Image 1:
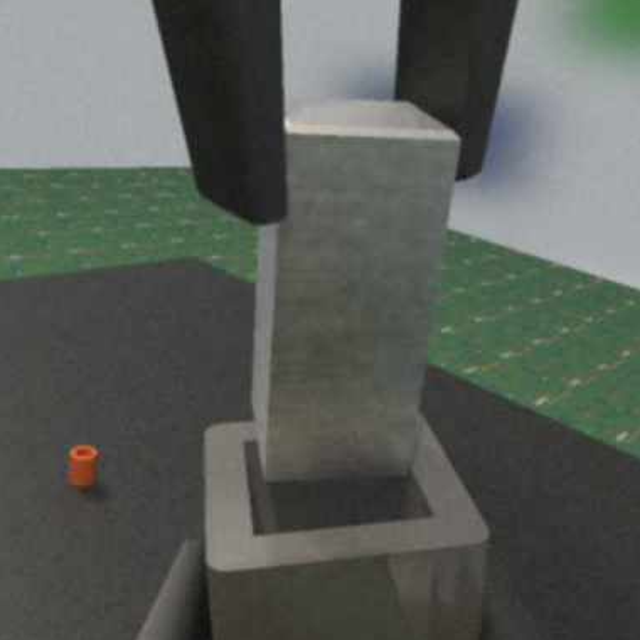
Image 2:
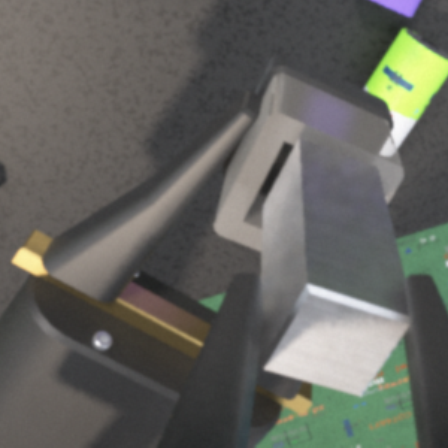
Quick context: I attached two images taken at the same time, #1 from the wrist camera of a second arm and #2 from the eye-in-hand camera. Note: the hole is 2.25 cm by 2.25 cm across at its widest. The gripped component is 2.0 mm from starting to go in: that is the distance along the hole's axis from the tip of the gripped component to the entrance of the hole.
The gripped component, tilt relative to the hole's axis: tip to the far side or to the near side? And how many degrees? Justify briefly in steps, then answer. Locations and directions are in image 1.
If it were straight, the gripped component would be seen about 59° from end-on
It's seen about 56° from end-on
Its rear end leans 59 - 56 = 3° to the near side, so its tip points to the far side
Final answer: far side, 3°

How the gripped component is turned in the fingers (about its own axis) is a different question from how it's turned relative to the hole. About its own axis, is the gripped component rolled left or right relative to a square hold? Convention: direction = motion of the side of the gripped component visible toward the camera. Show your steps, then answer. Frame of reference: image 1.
Across its tip, its midline runs from [262, 442] to [384, 438]
Square in the fingers, that would run from [272, 458] to [372, 423]
So it's rolled about 26° left
Final answer: left

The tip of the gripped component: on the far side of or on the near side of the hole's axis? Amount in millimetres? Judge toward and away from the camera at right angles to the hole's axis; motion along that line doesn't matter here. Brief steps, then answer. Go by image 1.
Image 1: tip at [324, 440], hole at [330, 475]
Image 2: tip at [320, 184], hole at [308, 201]
Let g be the gap along the axis, d the offset away from image 1's camera, and s the offset to the right in image 1
s ≈ -0.8 mm
In image 1 it looks 4.9 mm out along the axis: 0.83 g + 0.55 d = 4.9
In image 2 it looks -3.6 mm out along the axis: 0.5 g - 0.71 d + 0.5 s = -3.6
Solving: g = 2.0 mm, d = 5.9 mm
Final answer: far side, 5.9 mm

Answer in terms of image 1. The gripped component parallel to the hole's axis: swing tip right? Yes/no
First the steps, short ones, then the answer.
Tip at [324, 440]
30 mm back along its center line: [343, 239]
If it were straight, that would be at [321, 233]
The difference has a component of 21.4 px right
At about 8.01 px/mm, that's 21.4 / 8.01 = 2.7 mm
Its rear end leans asin(2.7 / 30) = 5° that way, so its tip points left
Final answer: yes
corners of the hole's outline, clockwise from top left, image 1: [243, 440], [391, 427], [435, 517], [253, 536]
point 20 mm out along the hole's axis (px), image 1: [329, 339]
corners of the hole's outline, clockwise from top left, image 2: [284, 141], [374, 180], [330, 256], [242, 221]
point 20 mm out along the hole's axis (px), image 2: [308, 251]
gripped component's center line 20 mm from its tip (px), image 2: [325, 243]
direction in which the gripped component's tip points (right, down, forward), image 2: [-0.07, -0.44, 0.90]
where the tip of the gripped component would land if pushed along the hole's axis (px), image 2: [319, 180]
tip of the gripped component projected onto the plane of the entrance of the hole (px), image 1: [324, 452]
